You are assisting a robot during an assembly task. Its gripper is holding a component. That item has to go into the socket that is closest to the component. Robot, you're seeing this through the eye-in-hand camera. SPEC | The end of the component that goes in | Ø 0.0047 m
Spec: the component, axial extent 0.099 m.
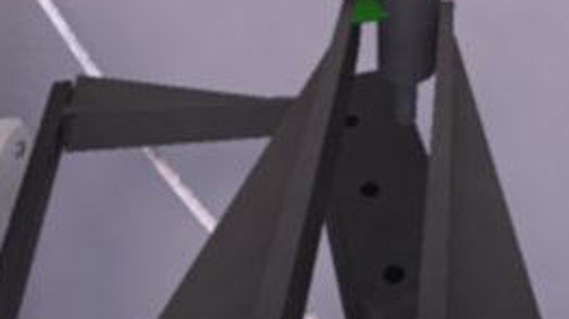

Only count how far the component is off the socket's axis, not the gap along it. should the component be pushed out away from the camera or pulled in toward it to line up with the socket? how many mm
pushed out away from the camera, 1.0 mm
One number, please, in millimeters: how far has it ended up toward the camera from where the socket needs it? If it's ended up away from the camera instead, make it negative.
+1.0 mm
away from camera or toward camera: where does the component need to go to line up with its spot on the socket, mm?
away from camera, 1.0 mm
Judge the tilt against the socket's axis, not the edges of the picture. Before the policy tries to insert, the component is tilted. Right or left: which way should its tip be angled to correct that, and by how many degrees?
Left, 2.1 degrees
